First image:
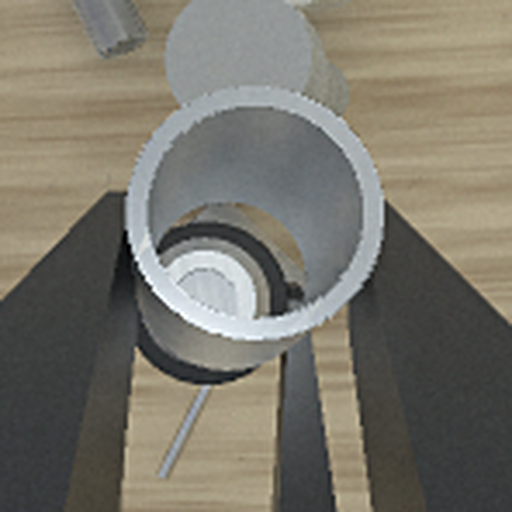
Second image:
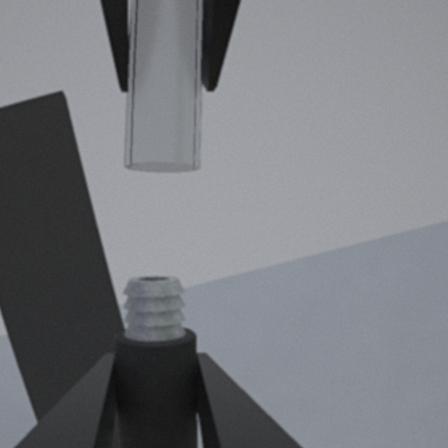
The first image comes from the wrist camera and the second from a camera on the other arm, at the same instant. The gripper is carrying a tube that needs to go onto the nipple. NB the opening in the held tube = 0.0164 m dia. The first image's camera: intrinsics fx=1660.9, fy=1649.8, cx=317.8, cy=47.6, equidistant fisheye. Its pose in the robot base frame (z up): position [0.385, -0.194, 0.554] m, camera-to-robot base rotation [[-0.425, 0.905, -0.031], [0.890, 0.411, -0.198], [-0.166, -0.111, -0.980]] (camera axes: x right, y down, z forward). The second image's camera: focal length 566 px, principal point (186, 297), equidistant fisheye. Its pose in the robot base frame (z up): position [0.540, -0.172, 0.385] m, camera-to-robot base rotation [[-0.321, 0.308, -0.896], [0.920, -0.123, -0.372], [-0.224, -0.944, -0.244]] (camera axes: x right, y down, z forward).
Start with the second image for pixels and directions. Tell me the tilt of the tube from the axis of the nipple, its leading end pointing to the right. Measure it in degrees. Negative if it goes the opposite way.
-2
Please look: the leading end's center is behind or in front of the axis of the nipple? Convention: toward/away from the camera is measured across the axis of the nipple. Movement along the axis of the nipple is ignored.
Behind
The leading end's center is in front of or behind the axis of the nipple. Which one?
Behind
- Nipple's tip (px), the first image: (204, 301)
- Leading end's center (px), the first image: (227, 278)
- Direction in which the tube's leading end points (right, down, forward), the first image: [-0.10, 0.24, 0.97]
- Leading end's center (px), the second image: (162, 168)
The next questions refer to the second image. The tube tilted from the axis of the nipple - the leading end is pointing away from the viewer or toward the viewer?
Toward
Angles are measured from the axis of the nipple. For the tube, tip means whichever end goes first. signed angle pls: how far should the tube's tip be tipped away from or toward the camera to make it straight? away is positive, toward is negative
+4°
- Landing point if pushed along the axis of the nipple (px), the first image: (228, 285)
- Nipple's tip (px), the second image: (153, 278)
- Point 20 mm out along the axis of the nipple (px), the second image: (151, 199)
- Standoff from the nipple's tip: 28 mm
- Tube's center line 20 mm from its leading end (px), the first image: (236, 256)
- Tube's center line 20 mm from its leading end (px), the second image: (164, 92)
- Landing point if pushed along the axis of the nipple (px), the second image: (164, 277)
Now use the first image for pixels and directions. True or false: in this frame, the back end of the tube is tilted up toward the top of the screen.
True
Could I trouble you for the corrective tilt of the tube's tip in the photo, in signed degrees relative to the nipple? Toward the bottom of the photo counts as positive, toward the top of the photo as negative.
-4°
